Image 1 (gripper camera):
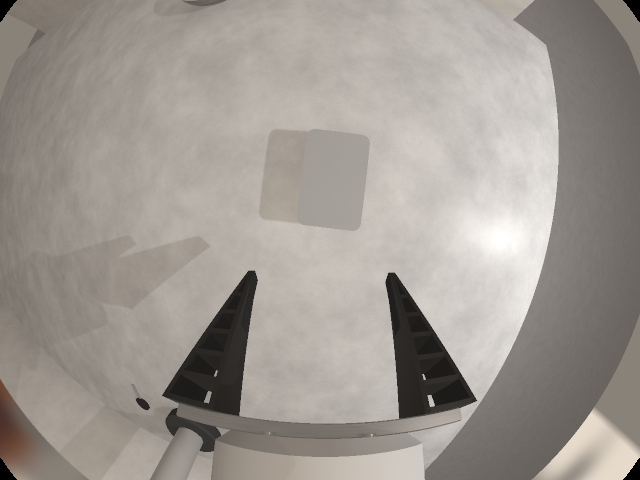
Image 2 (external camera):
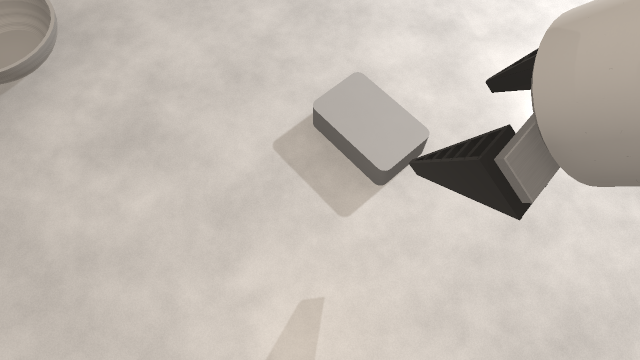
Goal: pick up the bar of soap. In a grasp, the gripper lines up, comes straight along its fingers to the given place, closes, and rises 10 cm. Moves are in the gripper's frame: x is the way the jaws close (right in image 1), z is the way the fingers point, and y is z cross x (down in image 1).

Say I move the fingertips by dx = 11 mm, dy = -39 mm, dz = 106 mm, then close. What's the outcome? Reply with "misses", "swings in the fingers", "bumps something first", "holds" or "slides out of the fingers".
holds

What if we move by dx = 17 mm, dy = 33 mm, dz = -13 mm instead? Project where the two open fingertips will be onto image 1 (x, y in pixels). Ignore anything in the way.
(290, 325) and (404, 324)

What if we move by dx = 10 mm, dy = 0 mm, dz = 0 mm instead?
(274, 276) and (403, 277)

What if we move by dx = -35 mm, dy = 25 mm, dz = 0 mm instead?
(214, 296) and (323, 302)

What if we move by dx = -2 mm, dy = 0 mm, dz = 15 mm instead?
(257, 255) and (378, 257)
